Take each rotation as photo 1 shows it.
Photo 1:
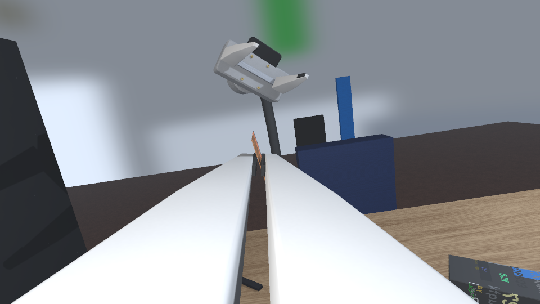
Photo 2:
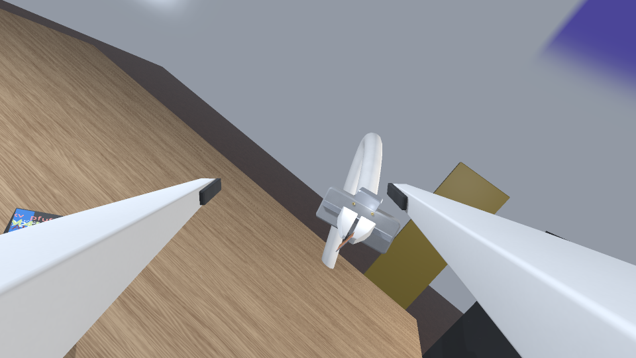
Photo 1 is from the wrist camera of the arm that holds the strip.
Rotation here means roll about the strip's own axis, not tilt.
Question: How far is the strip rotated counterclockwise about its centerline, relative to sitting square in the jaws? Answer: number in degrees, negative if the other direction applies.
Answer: 19
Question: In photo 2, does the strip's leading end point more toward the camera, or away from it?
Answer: Toward
